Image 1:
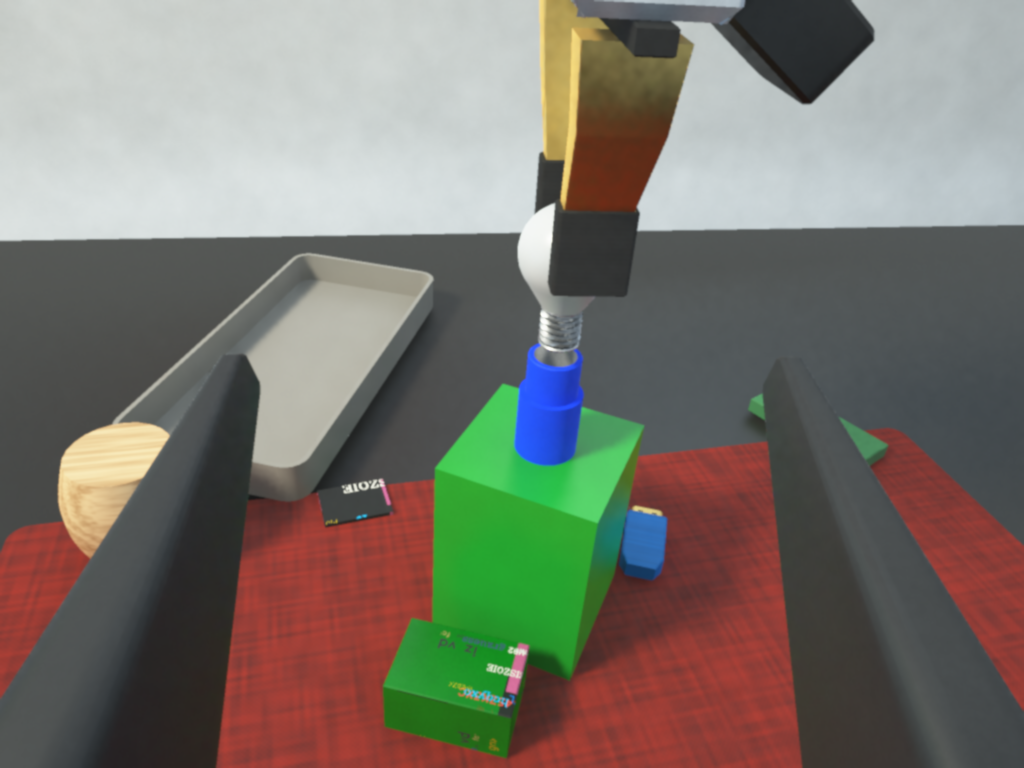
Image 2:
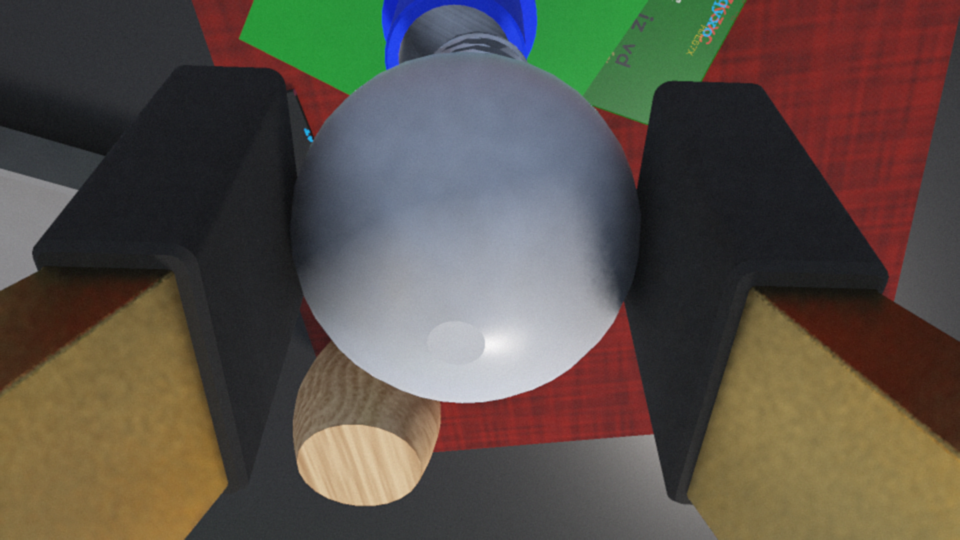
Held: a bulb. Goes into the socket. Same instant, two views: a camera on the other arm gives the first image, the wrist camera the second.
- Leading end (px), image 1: [558, 342]
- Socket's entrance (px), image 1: [555, 355]
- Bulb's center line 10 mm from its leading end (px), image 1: [561, 316]
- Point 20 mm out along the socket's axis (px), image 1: [561, 303]
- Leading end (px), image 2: [478, 84]
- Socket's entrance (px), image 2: [455, 62]
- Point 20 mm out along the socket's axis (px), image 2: [448, 131]
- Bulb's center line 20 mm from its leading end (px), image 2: [471, 163]
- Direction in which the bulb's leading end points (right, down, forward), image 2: [0.03, -0.60, 0.80]
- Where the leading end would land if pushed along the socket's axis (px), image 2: [479, 63]
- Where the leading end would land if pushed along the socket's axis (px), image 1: [556, 360]

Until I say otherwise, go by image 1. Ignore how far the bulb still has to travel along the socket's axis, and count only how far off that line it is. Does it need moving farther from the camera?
Yes.

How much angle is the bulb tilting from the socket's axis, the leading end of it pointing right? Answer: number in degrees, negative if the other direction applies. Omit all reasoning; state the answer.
+0.7

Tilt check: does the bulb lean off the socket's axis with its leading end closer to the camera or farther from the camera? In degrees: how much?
1.1° closer
